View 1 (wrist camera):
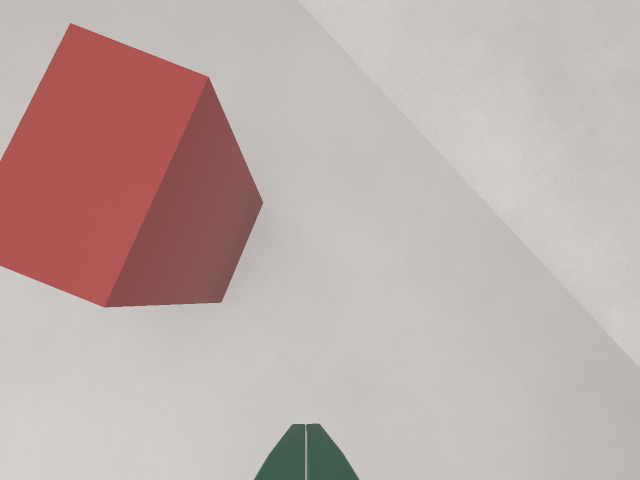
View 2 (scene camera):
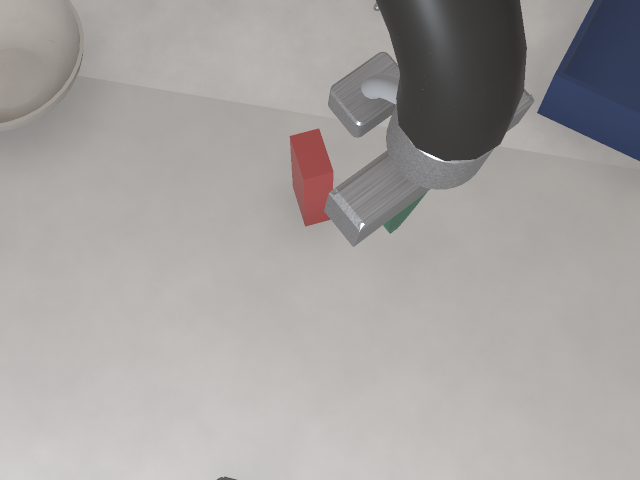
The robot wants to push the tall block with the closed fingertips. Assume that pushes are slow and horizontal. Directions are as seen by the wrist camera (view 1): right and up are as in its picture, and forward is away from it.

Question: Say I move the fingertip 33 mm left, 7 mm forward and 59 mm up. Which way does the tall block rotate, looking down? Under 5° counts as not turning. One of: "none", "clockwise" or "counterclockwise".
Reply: clockwise
